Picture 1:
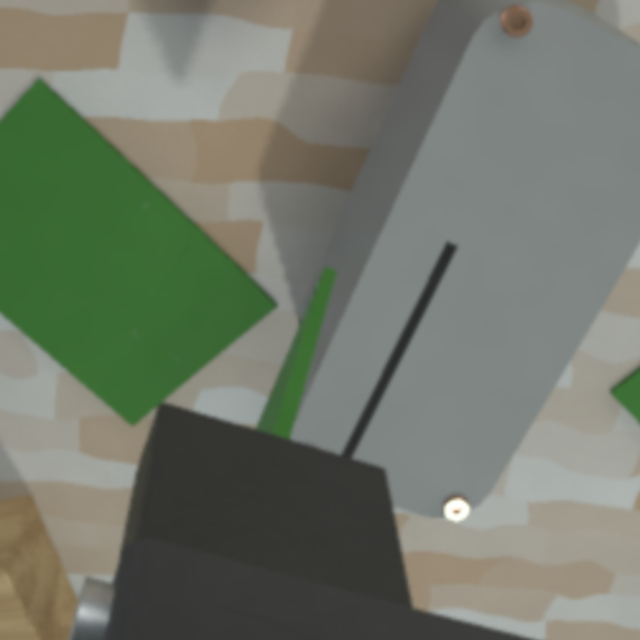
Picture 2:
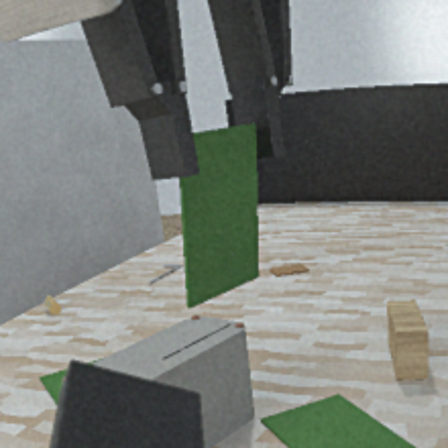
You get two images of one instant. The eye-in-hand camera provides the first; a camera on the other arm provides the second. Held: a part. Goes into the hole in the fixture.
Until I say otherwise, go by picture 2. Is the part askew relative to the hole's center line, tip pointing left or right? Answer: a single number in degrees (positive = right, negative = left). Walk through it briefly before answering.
Tip at (225, 291)
50 mm back along its center line: (221, 196)
If it were straight, that would be at (213, 196)
The difference has a component of 7.9 px right
At about 2.04 px/mm, that's 7.9 / 2.04 = 3.9 mm
Its back end leans asin(3.9 / 50) = 4° that way, so its tip points left
Answer: -4
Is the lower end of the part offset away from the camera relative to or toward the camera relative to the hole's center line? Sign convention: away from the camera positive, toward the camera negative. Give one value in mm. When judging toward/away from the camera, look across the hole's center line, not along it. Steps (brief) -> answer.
Picture 2: tip at (225, 291), hole at (198, 340)
Picture 1: tip at (269, 409), hole at (393, 363)
Let g be the gap along the axis, d the offset away from picture 2's camera, and s the offset to the right in picture 2
s ≈ 17.6 mm
In picture 2 it looks 23.0 mm out along the axis: 0.93 g + 0.36 d - 0.01 s = 23.0
In picture 1 it looks 5.7 mm out along the axis: 0.49 g + 0.84 d + 0.23 s = 5.7
Solving: g = 31.2 mm, d = -16.2 mm
Answer: -16.2
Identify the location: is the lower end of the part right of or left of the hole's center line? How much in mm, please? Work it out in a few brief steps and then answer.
Tip at (225, 291), hole at (198, 340)
Gap along the axis ≈ 30.9 mm
Pushed straight in, it lands at (231, 347)
Its miss has a component of 32.3 px right
Scale that way ≈ 1.84 px/mm
Offset = 32.3 / 1.84 = 17.6 mm
Answer: 17.6 mm right
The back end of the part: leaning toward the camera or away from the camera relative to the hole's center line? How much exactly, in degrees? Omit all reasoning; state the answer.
4 degrees toward
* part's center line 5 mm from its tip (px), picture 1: (265, 424)
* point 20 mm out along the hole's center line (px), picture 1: (398, 416)
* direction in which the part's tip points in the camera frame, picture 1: [0.12, -0.59, 0.80]
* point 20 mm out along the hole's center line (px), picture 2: (193, 306)
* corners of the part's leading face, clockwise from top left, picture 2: (187, 308), (255, 277), (258, 277), (190, 309)
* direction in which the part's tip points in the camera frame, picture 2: [0.05, 0.90, 0.43]
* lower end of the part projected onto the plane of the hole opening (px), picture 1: (279, 326)
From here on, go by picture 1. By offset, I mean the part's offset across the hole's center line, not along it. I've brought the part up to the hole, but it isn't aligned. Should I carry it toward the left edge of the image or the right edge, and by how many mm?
The right edge, 22.3 mm
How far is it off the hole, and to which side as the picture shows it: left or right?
22.3 mm to the left
